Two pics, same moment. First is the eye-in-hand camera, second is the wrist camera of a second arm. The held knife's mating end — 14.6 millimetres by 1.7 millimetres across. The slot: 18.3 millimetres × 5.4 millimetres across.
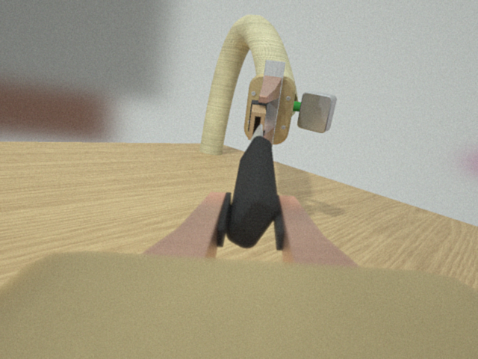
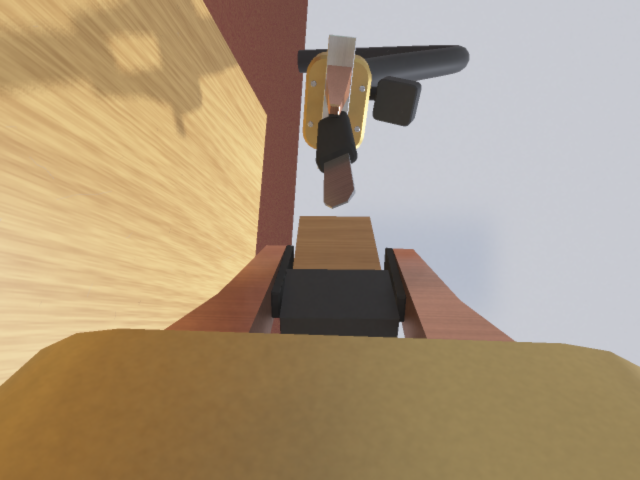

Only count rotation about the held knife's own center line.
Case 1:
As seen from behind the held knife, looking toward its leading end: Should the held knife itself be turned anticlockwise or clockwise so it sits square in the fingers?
anticlockwise
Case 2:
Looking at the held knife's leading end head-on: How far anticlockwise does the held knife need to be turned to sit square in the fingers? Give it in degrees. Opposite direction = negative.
-29
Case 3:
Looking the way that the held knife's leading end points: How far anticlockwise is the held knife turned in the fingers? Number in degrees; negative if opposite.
-29
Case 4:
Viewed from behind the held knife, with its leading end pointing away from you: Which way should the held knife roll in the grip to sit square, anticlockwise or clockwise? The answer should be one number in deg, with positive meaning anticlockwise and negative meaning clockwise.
29
